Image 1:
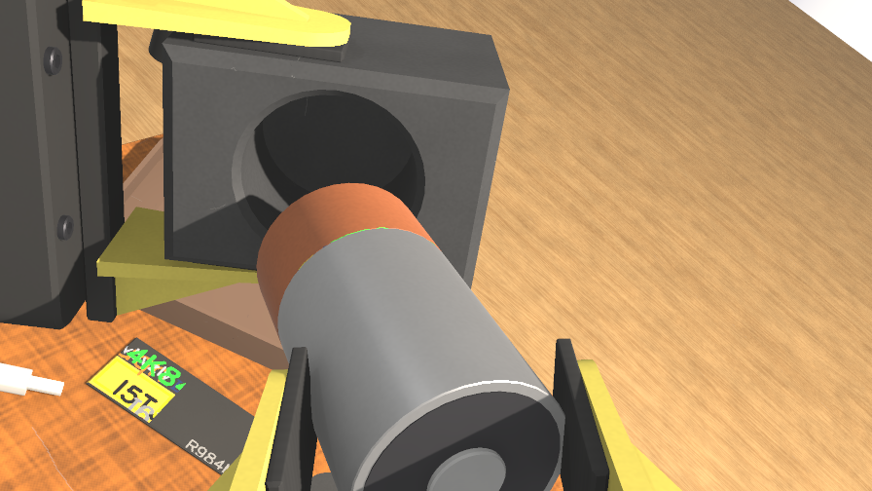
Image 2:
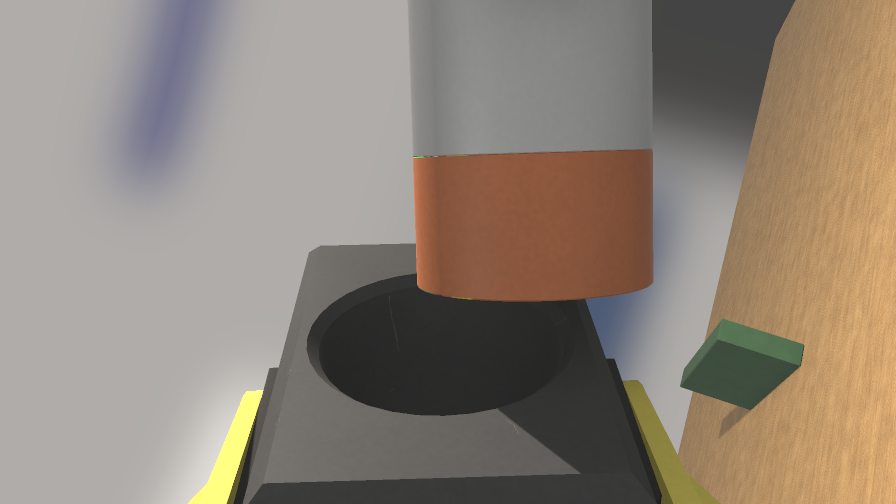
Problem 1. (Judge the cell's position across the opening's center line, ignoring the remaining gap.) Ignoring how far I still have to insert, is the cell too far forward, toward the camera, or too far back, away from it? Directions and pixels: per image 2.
It's too far back.

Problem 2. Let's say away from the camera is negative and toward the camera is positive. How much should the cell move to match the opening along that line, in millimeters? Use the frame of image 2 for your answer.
+4.8 mm

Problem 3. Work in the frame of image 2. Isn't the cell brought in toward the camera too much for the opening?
No

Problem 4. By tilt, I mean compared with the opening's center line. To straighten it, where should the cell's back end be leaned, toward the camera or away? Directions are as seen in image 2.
It should be leaned toward the camera.

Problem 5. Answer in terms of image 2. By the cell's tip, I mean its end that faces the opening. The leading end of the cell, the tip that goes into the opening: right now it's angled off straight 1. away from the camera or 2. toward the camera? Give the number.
2

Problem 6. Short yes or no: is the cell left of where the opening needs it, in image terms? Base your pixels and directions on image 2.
No

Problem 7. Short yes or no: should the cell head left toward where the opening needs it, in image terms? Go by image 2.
Yes

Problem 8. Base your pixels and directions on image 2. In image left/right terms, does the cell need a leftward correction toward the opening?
Yes

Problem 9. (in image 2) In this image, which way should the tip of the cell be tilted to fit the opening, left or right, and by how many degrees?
Left, 1.9 degrees

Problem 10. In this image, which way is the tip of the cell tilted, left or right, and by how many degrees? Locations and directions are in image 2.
Right, 1.9 degrees
